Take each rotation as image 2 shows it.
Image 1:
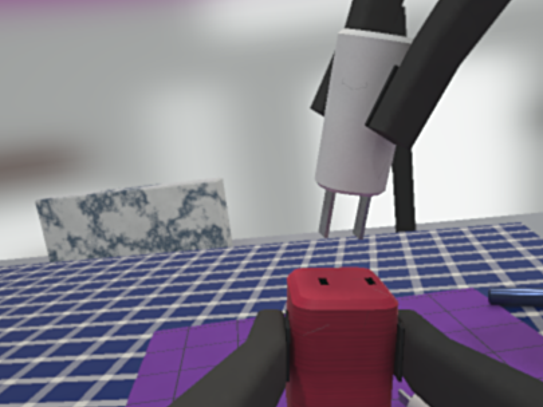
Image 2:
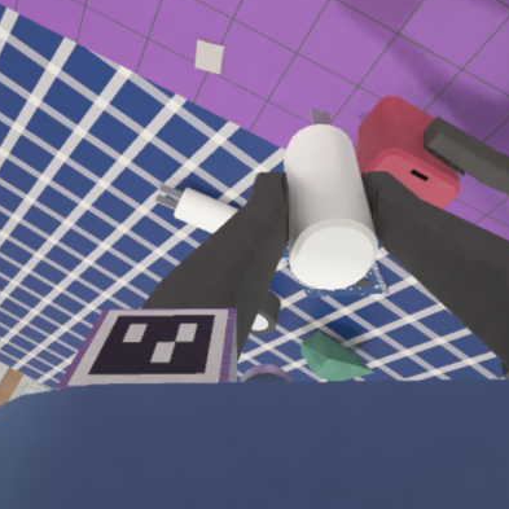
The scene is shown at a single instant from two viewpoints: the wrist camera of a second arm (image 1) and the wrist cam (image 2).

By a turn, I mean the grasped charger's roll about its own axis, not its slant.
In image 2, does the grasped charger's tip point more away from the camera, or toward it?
away
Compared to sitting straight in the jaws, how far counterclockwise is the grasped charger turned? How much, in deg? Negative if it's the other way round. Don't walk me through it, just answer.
-16
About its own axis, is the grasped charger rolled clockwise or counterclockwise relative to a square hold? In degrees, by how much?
16° clockwise
